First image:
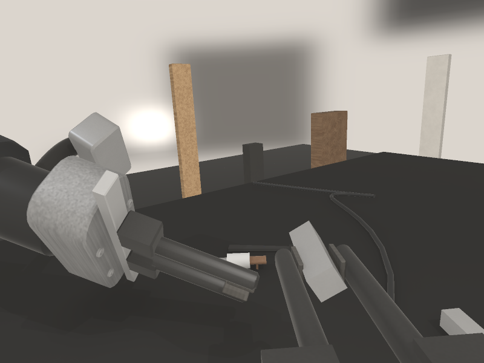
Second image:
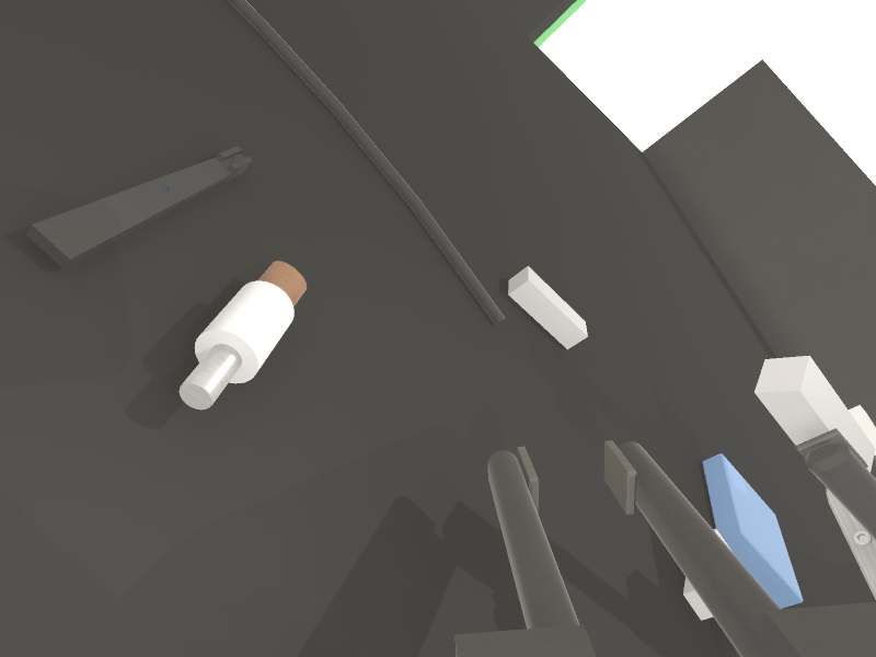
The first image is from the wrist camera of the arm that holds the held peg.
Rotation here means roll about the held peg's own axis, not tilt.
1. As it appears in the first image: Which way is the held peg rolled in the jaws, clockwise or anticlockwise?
Anticlockwise
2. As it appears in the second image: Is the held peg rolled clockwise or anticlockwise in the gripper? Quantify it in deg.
31.0 deg clockwise
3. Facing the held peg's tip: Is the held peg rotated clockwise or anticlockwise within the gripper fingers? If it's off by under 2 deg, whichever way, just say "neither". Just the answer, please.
Clockwise
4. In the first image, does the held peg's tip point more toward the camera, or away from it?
Away
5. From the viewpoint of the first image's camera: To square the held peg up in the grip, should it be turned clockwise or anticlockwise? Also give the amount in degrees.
31.0 deg clockwise
